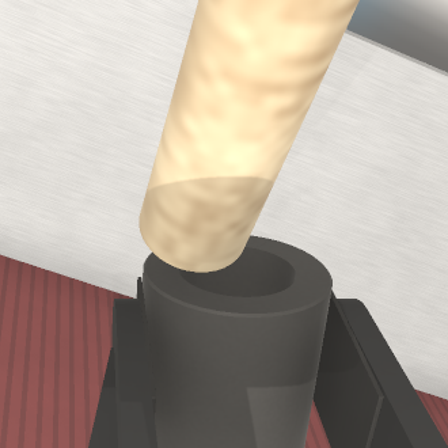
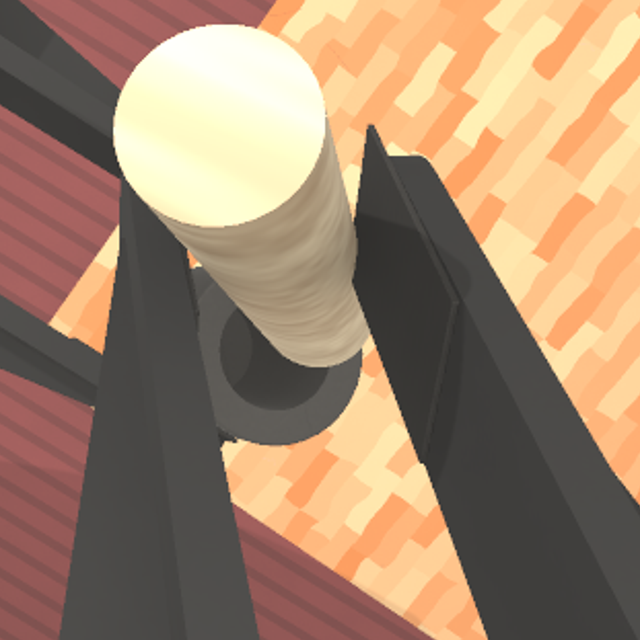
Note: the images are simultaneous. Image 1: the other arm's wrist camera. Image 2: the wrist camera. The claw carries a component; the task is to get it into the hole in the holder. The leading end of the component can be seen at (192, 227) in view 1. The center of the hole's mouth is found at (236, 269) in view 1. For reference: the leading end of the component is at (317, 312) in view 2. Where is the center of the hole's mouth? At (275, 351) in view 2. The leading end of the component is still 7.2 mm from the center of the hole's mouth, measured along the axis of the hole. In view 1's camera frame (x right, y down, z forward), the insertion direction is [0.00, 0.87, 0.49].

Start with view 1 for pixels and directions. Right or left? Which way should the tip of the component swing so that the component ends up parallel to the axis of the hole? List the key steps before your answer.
Tip at (192, 227)
30 mm back along its center line: (248, 76)
If it were straight, that would be at (207, 26)
The difference has a component of 45.3 px right
At about 7.68 px/mm, that's 45.3 / 7.68 = 5.9 mm
Its back end leans asin(5.9 / 30) = 11° that way, so its tip points left
Final answer: right
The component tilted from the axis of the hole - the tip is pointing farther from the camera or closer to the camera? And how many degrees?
26° farther
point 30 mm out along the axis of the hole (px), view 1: (256, 79)
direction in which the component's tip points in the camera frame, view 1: [-0.12, 0.54, 0.84]
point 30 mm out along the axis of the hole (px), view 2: (356, 356)
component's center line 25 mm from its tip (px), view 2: (302, 284)
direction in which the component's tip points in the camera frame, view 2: [0.29, 0.26, 0.92]
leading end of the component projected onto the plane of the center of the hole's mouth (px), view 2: (299, 312)
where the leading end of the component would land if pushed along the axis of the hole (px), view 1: (189, 269)
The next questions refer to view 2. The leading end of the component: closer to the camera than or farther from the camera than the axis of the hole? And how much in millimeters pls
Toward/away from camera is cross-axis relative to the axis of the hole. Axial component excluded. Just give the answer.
4.0 mm farther
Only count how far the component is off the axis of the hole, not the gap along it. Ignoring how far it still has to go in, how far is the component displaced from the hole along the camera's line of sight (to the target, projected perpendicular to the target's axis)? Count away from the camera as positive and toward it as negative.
+4.0 mm
